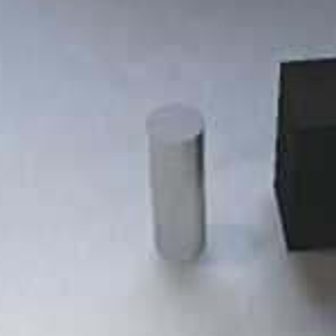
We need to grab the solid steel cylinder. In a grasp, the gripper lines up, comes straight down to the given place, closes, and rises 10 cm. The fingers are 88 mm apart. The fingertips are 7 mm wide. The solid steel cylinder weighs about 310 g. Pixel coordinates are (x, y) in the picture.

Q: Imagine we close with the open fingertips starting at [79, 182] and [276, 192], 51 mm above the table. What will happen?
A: A finger catches its edge, and pushes it aside.
